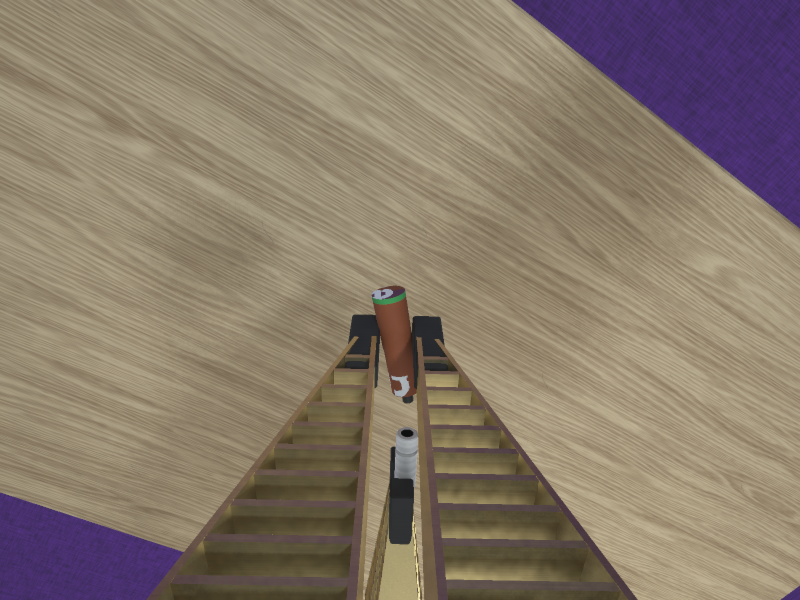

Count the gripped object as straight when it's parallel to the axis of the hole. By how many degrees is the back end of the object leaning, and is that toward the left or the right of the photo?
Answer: 11°, toward the left.
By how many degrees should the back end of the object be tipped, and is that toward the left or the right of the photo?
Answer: 11°, toward the right.
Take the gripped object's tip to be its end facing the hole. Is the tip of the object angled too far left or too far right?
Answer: Too far right
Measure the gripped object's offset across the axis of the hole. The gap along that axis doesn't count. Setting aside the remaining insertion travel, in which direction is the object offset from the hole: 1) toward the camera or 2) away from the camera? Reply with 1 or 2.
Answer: 2
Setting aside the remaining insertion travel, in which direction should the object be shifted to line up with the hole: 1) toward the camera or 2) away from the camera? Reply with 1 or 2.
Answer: 1
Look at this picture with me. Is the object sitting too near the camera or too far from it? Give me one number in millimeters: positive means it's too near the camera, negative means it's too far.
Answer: -5.2 mm
